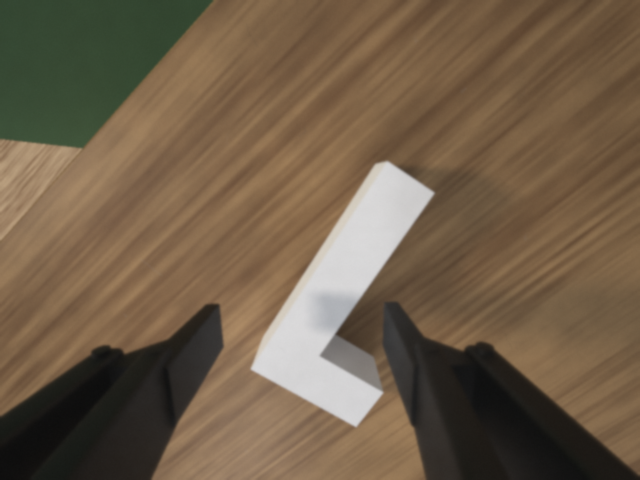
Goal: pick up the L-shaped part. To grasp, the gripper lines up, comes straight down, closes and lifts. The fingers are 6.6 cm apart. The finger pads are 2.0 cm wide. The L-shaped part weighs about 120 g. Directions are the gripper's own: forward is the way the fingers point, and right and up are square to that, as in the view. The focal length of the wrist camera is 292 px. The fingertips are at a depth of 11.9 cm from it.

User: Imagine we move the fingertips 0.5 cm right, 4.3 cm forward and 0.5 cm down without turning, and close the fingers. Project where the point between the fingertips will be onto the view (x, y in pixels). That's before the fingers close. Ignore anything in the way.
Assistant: (317, 295)

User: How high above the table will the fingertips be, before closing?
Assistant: 1.2 cm

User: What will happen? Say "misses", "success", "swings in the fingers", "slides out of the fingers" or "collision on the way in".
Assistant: success
